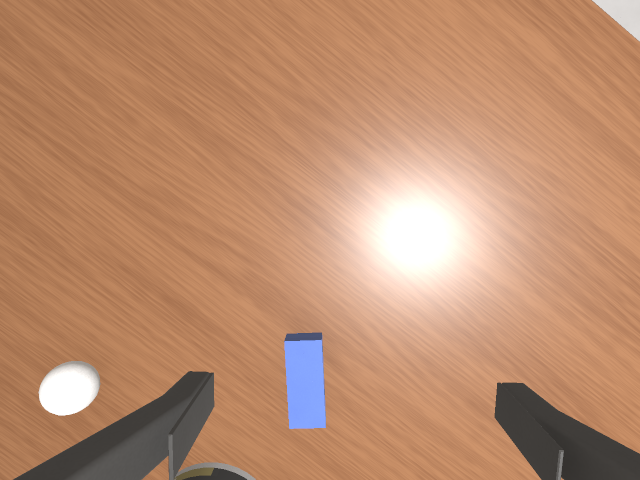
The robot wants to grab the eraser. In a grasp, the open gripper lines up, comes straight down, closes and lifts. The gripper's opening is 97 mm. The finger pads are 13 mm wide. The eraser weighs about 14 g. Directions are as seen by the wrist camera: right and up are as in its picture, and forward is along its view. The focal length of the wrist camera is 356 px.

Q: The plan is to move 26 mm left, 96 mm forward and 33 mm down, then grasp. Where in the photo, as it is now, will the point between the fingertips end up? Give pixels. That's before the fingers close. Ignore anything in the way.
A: (296, 380)

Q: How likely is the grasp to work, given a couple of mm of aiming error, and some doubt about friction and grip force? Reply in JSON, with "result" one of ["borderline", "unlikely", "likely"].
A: {"result": "unlikely"}

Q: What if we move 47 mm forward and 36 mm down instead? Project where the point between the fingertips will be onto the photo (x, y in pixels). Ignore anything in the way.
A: (343, 428)

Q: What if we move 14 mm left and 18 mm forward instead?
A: (314, 374)
